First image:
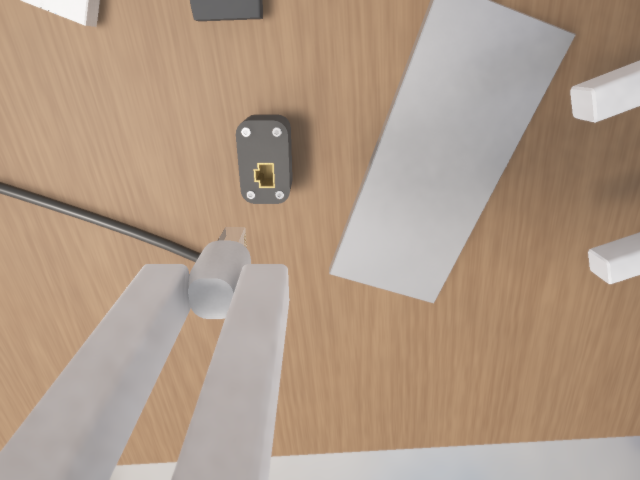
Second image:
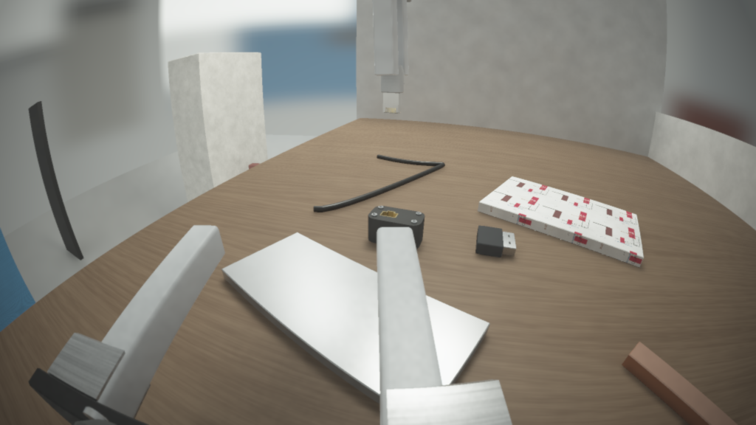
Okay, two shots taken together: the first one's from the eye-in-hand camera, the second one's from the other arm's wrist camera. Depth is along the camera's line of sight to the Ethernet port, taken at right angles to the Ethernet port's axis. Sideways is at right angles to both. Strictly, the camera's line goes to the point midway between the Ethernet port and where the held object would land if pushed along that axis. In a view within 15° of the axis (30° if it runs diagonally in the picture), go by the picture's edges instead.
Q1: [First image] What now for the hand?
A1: It's lined up and straight, so push it straight in.
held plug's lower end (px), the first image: (236, 242)
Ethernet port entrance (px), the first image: (266, 175)
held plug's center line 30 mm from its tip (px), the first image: (216, 289)
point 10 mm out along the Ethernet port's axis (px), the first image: (263, 181)
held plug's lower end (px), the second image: (391, 112)
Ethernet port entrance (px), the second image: (389, 214)
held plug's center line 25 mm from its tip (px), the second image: (392, 78)
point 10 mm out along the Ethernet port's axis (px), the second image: (389, 203)
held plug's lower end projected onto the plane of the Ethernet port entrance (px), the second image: (389, 214)
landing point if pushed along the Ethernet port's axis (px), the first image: (266, 175)
